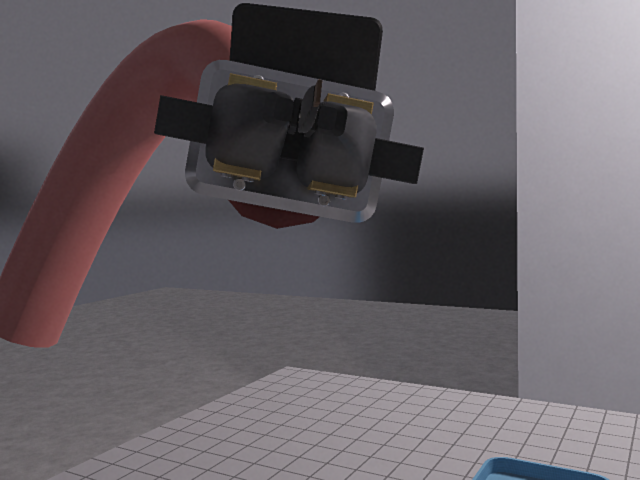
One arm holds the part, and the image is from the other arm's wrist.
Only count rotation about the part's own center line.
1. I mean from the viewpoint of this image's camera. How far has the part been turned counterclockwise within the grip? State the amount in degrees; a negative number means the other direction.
+5
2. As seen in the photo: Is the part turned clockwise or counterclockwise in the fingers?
Counterclockwise
